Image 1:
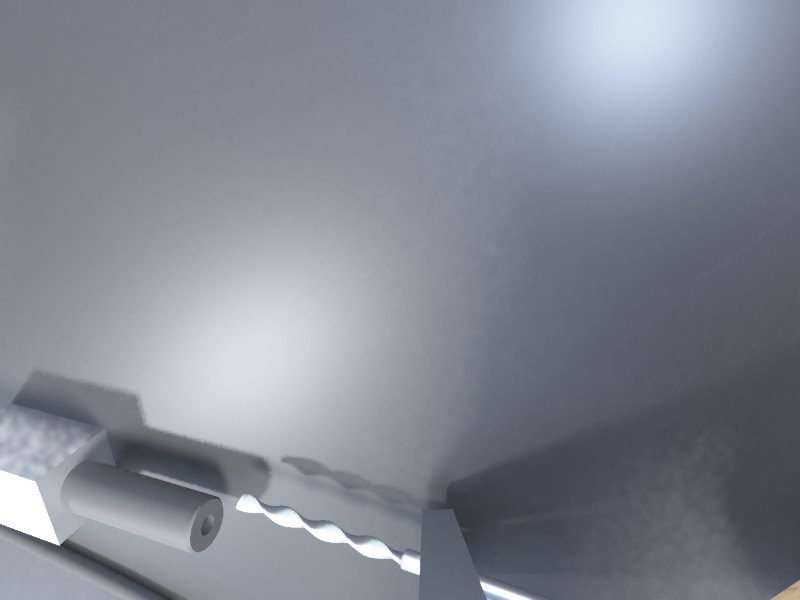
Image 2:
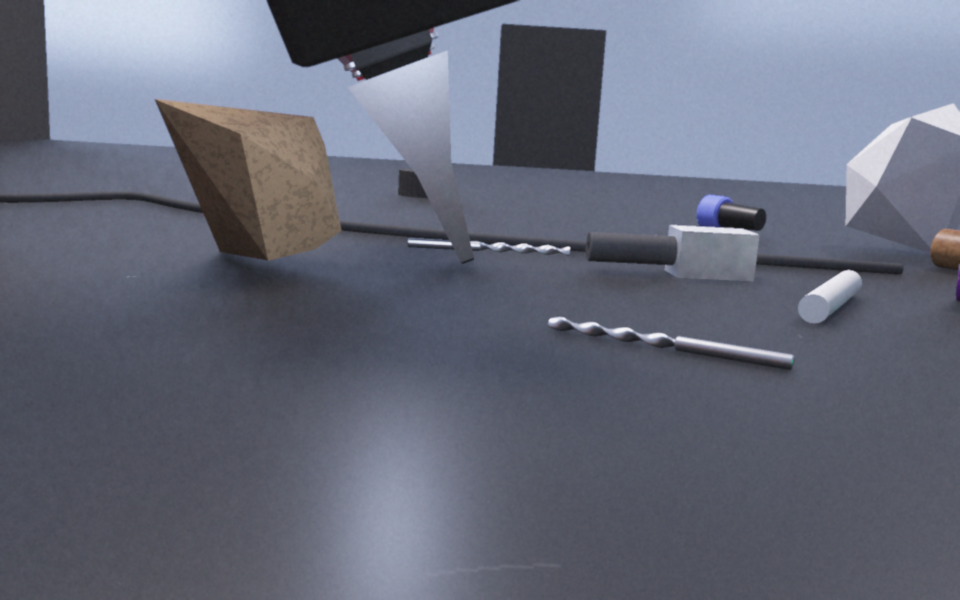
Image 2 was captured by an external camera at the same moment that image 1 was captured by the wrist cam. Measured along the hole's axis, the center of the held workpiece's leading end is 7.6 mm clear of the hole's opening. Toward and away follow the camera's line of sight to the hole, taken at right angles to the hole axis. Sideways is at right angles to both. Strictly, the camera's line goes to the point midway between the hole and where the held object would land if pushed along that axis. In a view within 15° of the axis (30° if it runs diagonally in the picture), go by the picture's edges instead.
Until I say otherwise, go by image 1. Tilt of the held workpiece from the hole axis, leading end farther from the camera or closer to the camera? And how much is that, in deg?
4° closer

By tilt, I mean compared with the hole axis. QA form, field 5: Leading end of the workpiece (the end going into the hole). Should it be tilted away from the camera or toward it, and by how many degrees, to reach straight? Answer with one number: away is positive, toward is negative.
4°

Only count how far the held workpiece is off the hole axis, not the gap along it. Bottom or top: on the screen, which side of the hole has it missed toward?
top

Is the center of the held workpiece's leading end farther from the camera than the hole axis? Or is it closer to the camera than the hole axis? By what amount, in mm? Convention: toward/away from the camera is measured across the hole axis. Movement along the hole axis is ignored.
5.4 mm closer

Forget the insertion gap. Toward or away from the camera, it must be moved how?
Away from the camera
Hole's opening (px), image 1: (207, 525)
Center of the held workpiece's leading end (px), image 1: (241, 500)
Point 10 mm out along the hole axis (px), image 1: (255, 540)
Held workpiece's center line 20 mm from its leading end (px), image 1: (347, 538)
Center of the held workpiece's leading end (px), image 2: (569, 251)
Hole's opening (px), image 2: (588, 246)
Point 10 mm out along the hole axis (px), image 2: (559, 245)
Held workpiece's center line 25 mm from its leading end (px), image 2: (493, 247)
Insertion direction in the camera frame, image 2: [1.00, 0.05, 0.06]
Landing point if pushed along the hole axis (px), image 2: (592, 252)
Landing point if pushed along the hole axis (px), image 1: (204, 489)

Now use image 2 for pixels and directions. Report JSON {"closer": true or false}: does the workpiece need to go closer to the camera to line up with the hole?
{"closer": false}

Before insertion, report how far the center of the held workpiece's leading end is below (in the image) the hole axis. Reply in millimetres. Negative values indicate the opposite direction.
2.0

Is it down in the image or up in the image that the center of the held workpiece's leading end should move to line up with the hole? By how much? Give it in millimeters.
2.0 mm up
